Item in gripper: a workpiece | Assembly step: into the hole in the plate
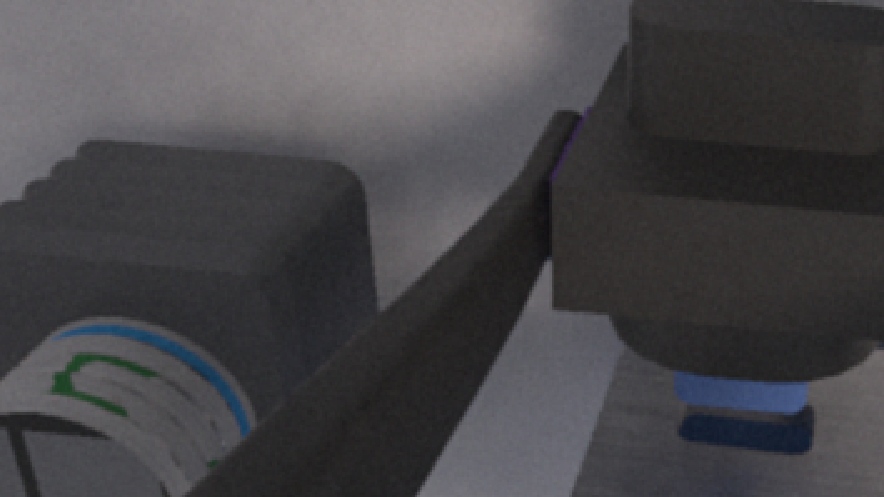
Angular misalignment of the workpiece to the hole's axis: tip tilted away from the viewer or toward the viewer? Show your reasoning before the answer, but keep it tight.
If it were straight, the workpiece would be seen about 50° from end-on
It's seen about 52° from end-on
Its tail end leans 52 - 50 = 2° away from the viewer, so its tip points toward the viewer
Answer: Toward
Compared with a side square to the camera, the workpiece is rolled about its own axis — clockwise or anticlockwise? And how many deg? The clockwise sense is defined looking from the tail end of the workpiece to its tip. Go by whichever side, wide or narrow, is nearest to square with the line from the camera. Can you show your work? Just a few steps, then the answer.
Across its tip, its midline runs from (679, 380) to (803, 391)
Square to the camera, that would run from (679, 381) to (803, 390)
So it's rolled about 2° clockwise
Answer: 2 degrees clockwise
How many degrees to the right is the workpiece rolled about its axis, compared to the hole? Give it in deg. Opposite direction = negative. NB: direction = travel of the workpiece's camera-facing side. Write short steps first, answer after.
Across its tip, its midline runs from (679, 380) to (803, 391)
Matched to the hole, that would run from (680, 378) to (803, 393)
So it's rolled about 2° to the right
Answer: 2
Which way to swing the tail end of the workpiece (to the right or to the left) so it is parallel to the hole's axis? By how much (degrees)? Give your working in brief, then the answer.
Tip at (741, 386)
30 mm back along its center line: (758, 171)
If it were straight, that would be at (761, 177)
The difference has a component of 3.5 px to the left
At about 8.83 px/mm, that's 3.5 / 8.83 = 0.4 mm
Its tail end leans asin(0.4 / 30) = 1° that way, so its tip points to the right
Answer: 1 degree right
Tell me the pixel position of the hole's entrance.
(746, 420)
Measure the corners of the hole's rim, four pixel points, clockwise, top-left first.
(686, 385), (816, 402), (811, 457), (672, 439)
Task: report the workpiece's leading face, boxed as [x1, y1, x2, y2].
[674, 359, 805, 414]
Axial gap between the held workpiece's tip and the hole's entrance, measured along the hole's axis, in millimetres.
6.0 mm
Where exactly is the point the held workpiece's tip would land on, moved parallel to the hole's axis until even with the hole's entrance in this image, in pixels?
(738, 423)
